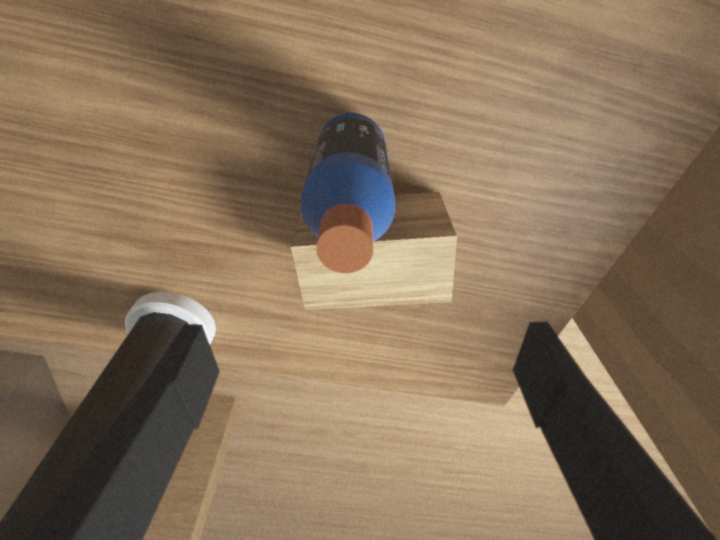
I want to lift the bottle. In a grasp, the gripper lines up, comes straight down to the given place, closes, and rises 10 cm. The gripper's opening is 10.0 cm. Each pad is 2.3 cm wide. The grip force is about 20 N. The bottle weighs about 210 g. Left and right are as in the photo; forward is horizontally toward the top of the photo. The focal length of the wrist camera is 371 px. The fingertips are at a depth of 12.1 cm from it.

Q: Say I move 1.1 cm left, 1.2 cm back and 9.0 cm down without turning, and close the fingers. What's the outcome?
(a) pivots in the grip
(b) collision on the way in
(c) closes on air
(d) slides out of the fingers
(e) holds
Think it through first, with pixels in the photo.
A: Open fingertips: [252, 237] and [437, 235]
Their height above the table: 13.1 cm
Way in: clear.
The fingers overlap it by 2.0 cm from their tips.
Width at the pads: 2.7 cm
Once gripped, the pads press on it head-on.
Weight: about 210 g
Center of mass: [349, 179], 0.5 cm horizontally from the middle of where it's gripped
The pads can hold that.
Answer: e

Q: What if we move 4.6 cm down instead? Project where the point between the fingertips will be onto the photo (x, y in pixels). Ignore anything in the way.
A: [364, 265]

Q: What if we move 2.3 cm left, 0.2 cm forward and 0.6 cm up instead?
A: [291, 359]
